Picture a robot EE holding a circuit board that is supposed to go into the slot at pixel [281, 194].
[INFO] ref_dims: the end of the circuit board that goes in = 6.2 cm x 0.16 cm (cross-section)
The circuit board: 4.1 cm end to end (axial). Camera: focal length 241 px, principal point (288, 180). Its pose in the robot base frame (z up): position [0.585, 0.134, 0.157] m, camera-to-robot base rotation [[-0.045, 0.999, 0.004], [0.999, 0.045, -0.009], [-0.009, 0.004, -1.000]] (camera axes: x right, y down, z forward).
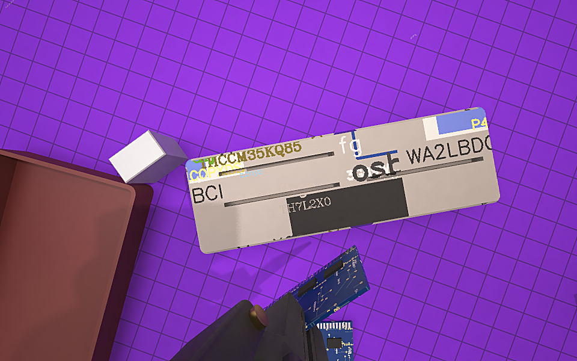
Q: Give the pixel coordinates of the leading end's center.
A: (303, 282)
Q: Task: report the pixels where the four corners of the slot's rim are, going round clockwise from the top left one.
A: (224, 202), (338, 182), (339, 186), (225, 207)
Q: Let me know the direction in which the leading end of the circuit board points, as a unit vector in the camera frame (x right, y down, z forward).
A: [0.18, -0.04, 0.98]
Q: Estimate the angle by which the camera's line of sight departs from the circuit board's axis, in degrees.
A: 25.9
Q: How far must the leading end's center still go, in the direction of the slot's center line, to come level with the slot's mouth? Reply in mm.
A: Unclear from nearly end-on: roughly 2 to 16 mm. A look from the side would help.
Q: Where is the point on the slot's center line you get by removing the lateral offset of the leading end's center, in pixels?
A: (281, 196)
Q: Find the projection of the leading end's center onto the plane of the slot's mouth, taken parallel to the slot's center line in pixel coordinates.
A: (302, 273)
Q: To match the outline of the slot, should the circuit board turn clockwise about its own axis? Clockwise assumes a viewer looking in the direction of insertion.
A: Yes
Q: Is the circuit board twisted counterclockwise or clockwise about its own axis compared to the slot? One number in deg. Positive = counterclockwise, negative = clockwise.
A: 27.9
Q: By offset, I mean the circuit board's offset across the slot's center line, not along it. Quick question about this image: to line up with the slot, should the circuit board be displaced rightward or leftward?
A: It should be displaced leftward.
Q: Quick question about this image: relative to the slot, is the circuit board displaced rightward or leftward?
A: It's displaced rightward.
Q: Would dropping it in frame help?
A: No
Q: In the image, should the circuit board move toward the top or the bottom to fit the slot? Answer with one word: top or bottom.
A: top
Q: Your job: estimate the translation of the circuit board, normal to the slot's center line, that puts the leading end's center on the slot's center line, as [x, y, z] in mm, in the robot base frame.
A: [-41.3, -12.8, 0.0]
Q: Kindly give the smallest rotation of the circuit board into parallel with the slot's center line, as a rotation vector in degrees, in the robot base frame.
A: [-10, -3, 0]
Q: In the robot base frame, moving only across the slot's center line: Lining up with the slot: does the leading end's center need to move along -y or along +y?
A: -y
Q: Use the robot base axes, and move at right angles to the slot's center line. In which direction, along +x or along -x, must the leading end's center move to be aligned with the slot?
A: -x
